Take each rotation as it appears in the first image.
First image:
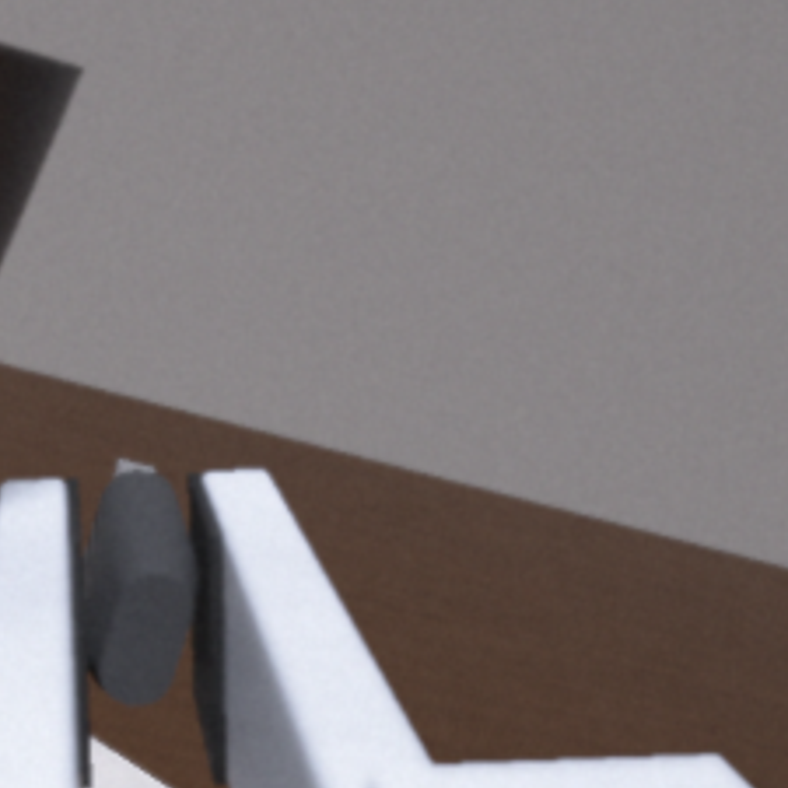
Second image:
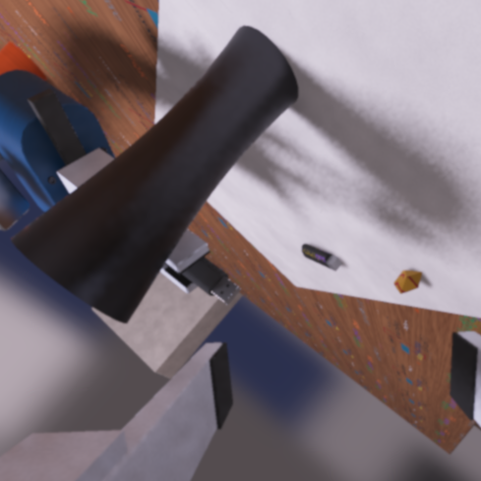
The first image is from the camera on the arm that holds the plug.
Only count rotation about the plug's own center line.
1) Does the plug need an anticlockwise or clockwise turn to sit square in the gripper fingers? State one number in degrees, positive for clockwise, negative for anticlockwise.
-17.9
